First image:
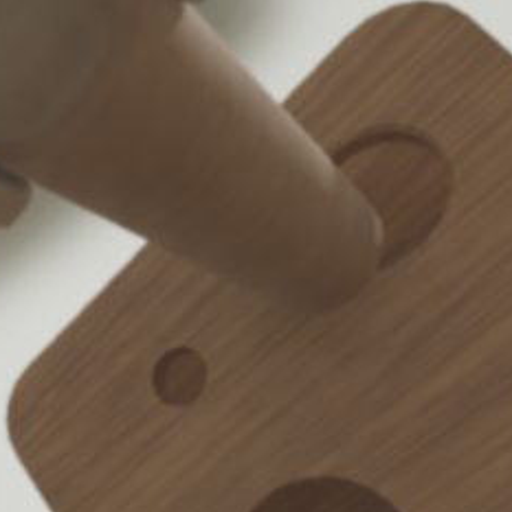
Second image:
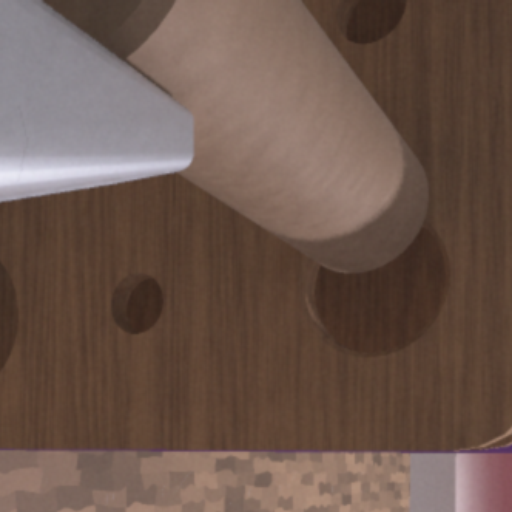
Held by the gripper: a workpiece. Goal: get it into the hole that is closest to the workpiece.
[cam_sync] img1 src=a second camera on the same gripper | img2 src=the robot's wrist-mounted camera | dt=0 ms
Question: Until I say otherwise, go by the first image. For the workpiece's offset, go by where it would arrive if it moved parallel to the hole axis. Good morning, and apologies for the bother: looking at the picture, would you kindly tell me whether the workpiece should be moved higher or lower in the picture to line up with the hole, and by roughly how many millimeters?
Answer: Higher, by 10.5 mm
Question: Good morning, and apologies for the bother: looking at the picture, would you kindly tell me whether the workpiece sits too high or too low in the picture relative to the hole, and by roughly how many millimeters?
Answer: Too low, by 10.5 mm
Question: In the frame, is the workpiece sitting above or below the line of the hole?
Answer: Below
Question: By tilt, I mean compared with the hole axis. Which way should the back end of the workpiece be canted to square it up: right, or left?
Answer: It should be canted right.
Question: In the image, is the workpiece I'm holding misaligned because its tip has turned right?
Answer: Yes
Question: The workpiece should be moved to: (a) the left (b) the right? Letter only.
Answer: b
